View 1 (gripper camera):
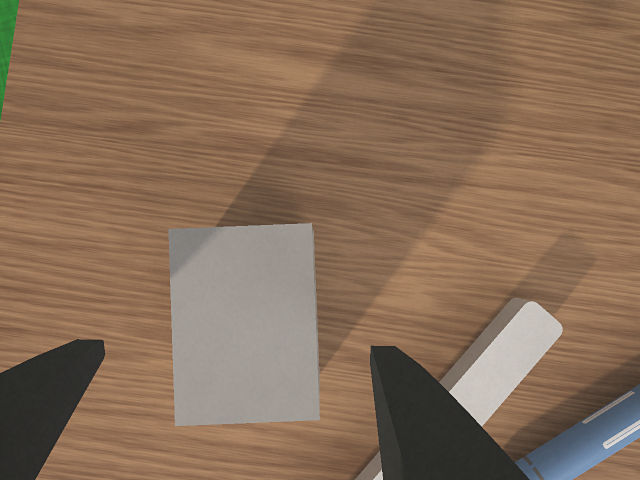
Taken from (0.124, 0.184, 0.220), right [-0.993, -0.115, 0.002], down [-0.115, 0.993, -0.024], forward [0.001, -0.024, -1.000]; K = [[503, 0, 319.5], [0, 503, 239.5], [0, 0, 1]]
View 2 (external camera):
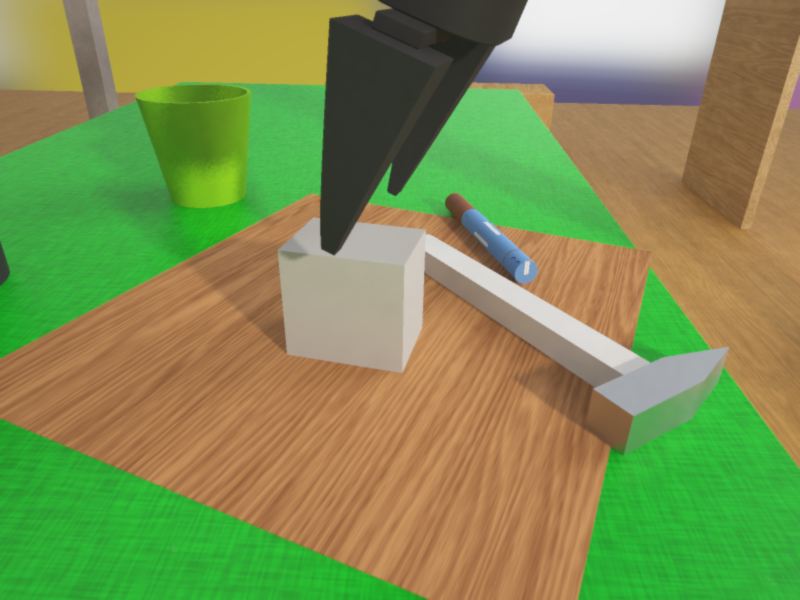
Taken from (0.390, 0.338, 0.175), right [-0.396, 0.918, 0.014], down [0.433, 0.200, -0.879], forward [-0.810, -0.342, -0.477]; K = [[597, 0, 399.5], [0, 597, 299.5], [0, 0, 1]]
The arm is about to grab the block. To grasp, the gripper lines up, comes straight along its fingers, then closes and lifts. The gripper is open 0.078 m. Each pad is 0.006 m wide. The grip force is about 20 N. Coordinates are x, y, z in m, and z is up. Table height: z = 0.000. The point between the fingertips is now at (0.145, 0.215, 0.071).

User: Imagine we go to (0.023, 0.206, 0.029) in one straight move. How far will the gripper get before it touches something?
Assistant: About 0.034 m
